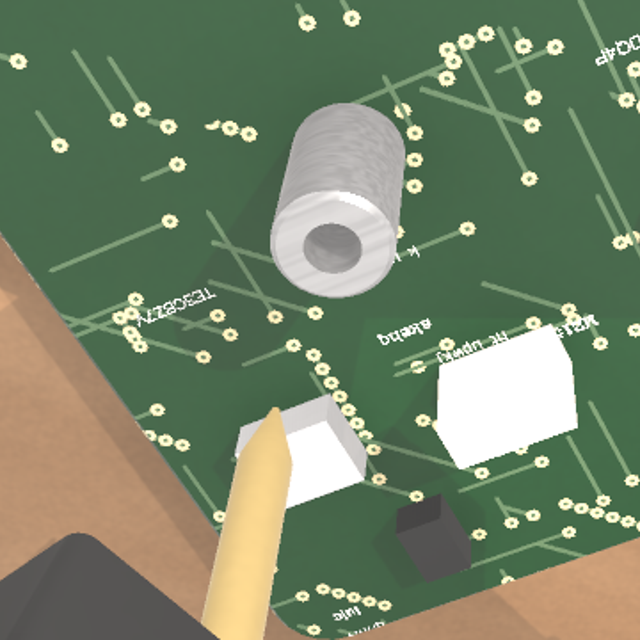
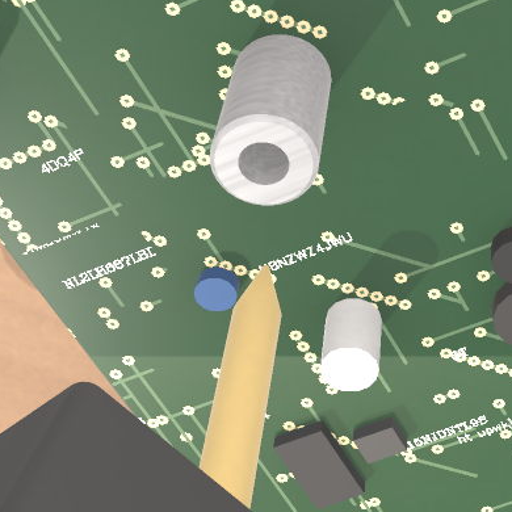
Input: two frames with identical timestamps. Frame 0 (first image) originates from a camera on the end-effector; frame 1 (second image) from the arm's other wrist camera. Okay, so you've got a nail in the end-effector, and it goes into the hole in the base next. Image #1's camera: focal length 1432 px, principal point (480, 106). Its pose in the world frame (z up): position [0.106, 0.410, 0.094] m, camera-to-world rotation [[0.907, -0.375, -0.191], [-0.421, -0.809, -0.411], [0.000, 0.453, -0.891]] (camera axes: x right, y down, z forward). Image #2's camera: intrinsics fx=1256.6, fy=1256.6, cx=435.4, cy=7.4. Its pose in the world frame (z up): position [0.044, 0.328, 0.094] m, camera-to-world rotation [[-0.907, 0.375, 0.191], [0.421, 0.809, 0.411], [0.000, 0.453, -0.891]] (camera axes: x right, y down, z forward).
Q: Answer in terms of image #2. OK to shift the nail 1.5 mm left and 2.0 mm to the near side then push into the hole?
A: Not yet. That move goes the wrong way. Shift the nail 1.5 mm left and 2.0 mm to the far side. Then push it straight in.
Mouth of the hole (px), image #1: (332, 248)
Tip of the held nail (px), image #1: (275, 410)
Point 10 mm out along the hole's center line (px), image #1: (316, 343)
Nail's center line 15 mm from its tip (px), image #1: (234, 620)
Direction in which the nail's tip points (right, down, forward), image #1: [0.00, -0.45, 0.89]
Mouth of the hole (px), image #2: (263, 163)
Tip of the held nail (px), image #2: (265, 267)
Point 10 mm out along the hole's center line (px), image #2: (245, 249)
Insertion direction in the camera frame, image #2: [0.00, -0.45, 0.89]
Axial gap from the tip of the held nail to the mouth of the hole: 13.9 mm
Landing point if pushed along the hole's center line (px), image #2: (289, 145)
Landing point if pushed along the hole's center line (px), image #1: (303, 269)
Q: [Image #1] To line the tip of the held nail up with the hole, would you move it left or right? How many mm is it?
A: Right, 1.6 mm
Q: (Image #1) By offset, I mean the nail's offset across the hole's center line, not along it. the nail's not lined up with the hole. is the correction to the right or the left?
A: to the right
